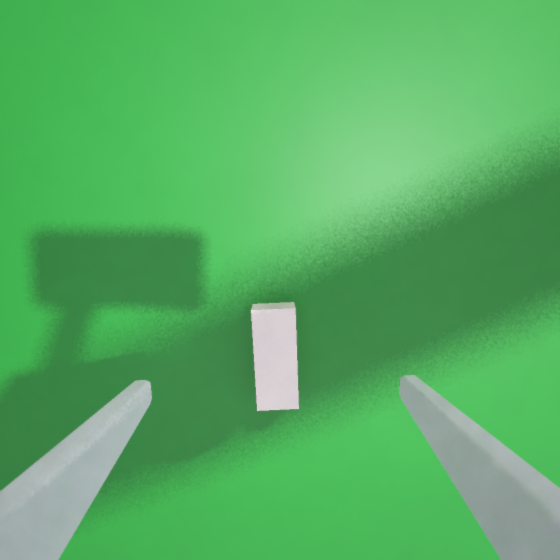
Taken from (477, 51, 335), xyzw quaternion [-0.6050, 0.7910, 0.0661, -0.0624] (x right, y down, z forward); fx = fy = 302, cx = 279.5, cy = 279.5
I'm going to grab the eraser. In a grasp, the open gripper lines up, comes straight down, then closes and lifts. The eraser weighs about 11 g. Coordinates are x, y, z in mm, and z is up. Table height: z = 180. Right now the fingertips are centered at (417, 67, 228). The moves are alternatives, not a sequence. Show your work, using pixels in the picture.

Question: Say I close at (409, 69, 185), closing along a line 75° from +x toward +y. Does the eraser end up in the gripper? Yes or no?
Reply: Open fingertips: (184, 361) and (365, 358)
Their height above the table: 5 mm
Way in: clear.
The fingers overlap it by 7 mm from their tips.
Width at the pads: 21 mm
Once gripped, the pads press on it head-on.
Weight: about 11 g
Center of mass: (275, 356), 2 mm horizontally from the middle of where it's gripped
The pads can hold that.
Answer: Yes

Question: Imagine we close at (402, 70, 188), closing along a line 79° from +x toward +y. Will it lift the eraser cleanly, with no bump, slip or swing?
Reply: Open fingertips: (186, 381) and (368, 368)
Their height above the table: 8 mm
Way in: clear.
The fingers overlap it by 4 mm from their tips.
Width at the pads: 21 mm
Once gripped, the pads press on it head-on.
Weight: about 11 g
Center of mass: (275, 356), 10 mm horizontally from the middle of where it's gripped
The pads can hold that.
Answer: Yes.

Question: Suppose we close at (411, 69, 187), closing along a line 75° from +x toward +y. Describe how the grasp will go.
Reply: Open fingertips: (182, 360) and (366, 357)
Their height above the table: 7 mm
Way in: clear.
The fingers overlap it by 4 mm from their tips.
Width at the pads: 21 mm
Once gripped, the pads press on it head-on.
Weight: about 11 g
Center of mass: (275, 356), 1 mm horizontally from the middle of where it's gripped
The pads can hold that.
Answer: It's held firmly, and lifts cleanly.

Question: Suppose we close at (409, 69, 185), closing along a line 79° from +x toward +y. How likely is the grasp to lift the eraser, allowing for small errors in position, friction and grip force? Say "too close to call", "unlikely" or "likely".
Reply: Open fingertips: (184, 365) and (364, 353)
Their height above the table: 5 mm
Way in: clear.
The fingers overlap it by 7 mm from their tips.
Width at the pads: 21 mm
Once gripped, the pads press on it head-on.
Weight: about 11 g
Center of mass: (275, 356), 3 mm horizontally from the middle of where it's gripped
The pads can hold that.
Answer: likely
